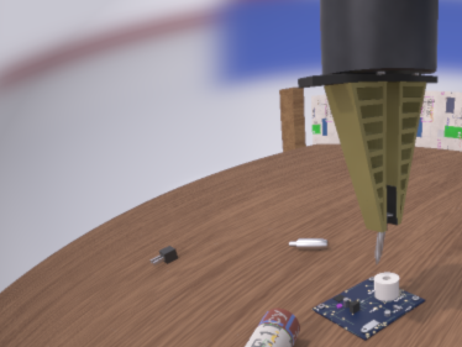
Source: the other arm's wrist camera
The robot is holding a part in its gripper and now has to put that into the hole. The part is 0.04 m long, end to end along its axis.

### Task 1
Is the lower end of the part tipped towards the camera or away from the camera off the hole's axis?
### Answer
towards

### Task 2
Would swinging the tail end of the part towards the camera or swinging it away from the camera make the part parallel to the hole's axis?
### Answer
towards

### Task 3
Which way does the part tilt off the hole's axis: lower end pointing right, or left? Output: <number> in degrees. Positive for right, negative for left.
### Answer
-9

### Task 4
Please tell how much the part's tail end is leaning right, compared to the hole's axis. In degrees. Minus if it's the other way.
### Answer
9

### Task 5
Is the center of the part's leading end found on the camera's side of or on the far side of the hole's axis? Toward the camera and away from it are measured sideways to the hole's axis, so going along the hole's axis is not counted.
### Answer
far side

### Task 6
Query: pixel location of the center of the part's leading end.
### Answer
(376, 265)

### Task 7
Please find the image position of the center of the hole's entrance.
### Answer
(386, 278)

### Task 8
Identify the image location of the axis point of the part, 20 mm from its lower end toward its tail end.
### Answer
(380, 239)

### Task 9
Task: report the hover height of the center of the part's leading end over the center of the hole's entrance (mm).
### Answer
8.4 mm

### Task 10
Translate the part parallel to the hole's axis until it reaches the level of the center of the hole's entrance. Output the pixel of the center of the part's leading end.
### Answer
(377, 274)

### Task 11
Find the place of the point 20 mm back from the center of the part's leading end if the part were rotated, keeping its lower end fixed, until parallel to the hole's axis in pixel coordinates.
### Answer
(376, 240)

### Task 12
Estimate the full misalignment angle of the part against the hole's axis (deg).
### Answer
14 degrees
